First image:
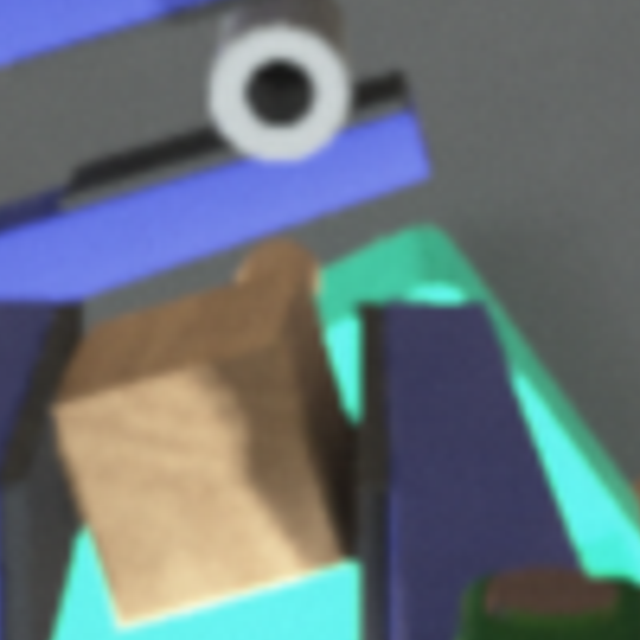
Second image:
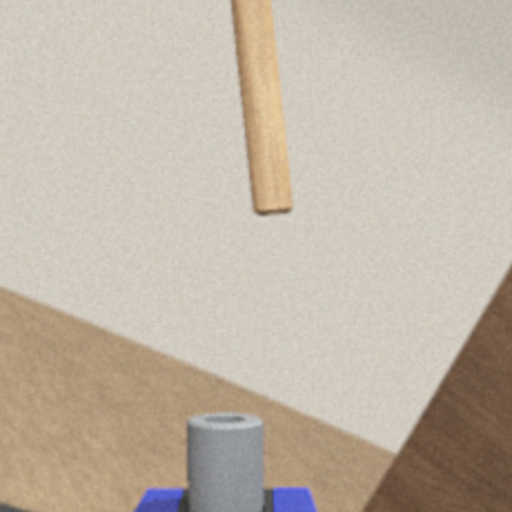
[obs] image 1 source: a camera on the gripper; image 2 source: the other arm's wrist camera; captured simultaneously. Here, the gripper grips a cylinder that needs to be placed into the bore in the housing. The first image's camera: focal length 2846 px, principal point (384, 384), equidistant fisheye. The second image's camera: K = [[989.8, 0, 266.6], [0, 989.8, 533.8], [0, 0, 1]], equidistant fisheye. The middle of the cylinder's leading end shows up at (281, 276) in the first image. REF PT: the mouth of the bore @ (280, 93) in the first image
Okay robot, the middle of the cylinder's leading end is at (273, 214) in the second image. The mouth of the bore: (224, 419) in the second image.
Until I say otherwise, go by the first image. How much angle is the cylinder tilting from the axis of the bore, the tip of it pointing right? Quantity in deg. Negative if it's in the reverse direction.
2.8

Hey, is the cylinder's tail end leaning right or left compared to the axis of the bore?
left

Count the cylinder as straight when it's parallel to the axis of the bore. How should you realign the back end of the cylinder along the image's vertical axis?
Tilt it down

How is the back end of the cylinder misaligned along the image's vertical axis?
Tilted up

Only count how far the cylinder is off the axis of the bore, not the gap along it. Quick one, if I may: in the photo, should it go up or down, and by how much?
Up, 6.7 mm

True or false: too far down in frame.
True
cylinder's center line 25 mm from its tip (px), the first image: (251, 350)
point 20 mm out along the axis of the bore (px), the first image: (274, 151)
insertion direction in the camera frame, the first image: [-0.02, -0.29, 0.96]
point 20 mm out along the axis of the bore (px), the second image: (223, 271)
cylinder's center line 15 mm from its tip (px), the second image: (261, 102)
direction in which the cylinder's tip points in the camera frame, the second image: [0.10, 0.95, 0.31]
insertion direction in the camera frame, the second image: [0.00, 0.96, 0.29]
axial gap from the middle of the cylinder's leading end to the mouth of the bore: 27.6 mm
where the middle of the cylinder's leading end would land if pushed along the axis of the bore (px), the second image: (273, 421)
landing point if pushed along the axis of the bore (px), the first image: (288, 181)

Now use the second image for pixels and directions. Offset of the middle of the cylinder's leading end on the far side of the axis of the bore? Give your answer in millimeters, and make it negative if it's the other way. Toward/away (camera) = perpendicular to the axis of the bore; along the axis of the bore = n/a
-1.5
